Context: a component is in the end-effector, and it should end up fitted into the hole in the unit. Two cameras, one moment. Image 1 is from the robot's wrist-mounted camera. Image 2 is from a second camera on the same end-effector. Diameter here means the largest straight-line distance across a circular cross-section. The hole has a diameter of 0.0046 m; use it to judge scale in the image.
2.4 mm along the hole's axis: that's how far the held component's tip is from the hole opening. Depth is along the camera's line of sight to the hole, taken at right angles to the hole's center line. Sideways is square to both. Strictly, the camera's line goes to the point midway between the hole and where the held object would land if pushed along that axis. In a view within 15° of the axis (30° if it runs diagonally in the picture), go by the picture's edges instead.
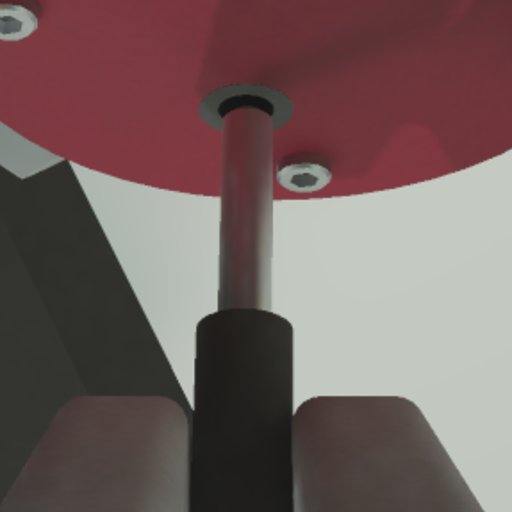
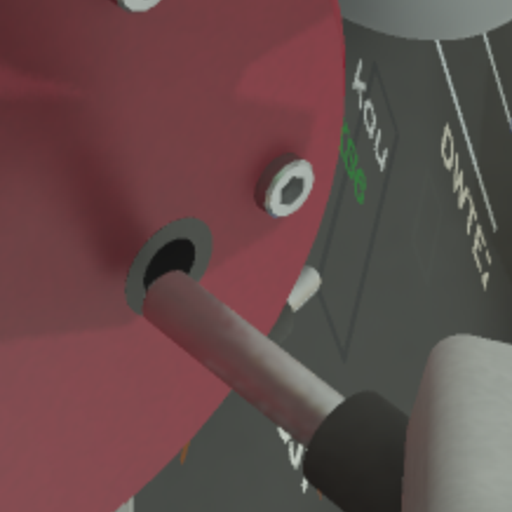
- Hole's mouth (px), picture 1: (246, 109)
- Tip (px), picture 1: (247, 115)
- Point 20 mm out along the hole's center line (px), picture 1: (247, 342)
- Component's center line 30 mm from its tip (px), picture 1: (242, 497)
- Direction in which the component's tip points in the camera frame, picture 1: [0.02, -0.75, 0.66]
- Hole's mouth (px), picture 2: (169, 266)
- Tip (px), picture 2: (160, 291)
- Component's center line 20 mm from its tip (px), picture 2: (366, 455)
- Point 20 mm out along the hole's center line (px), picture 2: (372, 420)
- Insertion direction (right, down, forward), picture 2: [-0.73, -0.45, 0.52]
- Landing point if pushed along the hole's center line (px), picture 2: (137, 274)
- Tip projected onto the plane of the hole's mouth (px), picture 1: (247, 89)

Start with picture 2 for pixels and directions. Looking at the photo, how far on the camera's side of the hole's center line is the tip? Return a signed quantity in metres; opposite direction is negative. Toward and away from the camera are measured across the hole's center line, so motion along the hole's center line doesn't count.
0.002

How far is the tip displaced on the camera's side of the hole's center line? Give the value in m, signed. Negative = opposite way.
0.002
